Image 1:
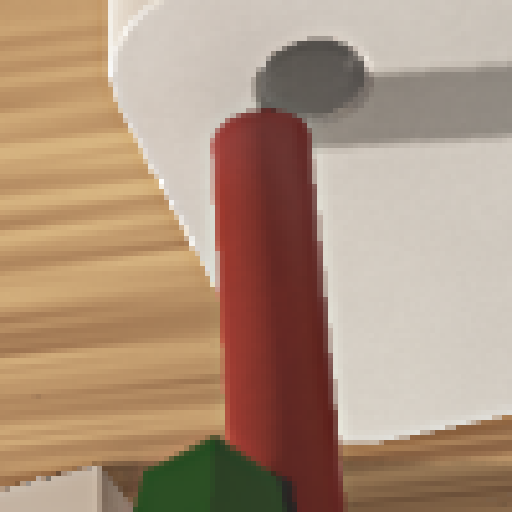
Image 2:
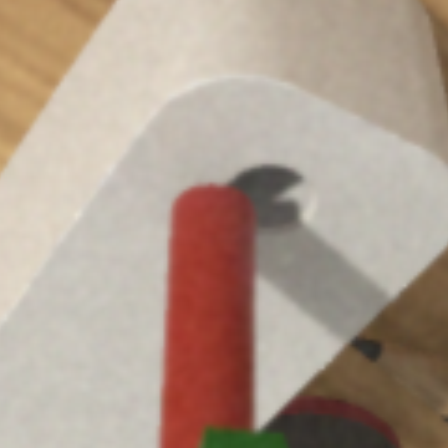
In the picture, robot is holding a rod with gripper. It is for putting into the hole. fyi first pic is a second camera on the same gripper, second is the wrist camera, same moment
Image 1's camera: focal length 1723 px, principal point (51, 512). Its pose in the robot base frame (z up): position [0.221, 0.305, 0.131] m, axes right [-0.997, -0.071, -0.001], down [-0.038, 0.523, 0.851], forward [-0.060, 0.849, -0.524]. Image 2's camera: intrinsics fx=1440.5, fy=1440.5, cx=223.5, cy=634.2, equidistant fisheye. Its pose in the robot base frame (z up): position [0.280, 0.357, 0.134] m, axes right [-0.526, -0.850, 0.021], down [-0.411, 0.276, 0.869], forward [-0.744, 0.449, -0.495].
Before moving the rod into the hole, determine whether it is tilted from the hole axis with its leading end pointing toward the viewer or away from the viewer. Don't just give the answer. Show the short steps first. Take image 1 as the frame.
If it were straight, the rod would be seen about 47° from end-on
It's seen about 49° from end-on
Its rear end leans 49 - 47 = 2° away from the viewer, so its leading end points toward the viewer
So: Toward
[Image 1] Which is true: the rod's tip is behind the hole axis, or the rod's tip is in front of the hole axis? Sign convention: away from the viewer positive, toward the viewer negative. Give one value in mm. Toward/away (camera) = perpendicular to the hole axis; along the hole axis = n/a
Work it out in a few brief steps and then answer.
Image 1: leading end at (260, 138), hole at (313, 83)
Image 2: leading end at (212, 209), hole at (268, 201)
Let g be the gap along the axis, d the offset away from image 1's camera, and s the offset to the right in image 1
s ≈ -4.6 mm
In image 1 it looks 3.7 mm out along the axis: 0.71 g + 0.71 d + 0.02 s = 3.7
In image 2 it looks -5.5 mm across the axis (right is positive): -0.74 d + 0.68 s = -5.5
Solving: g = 2.1 mm, d = 3.2 mm
So: 3.2
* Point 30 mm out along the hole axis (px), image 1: (346, 387)
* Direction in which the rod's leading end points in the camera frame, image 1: [0.00, -0.87, 0.49]
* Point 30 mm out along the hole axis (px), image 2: (282, 441)
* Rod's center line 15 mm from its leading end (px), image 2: (209, 325)
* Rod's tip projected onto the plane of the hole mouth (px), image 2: (212, 195)
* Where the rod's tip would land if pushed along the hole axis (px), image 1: (259, 119)
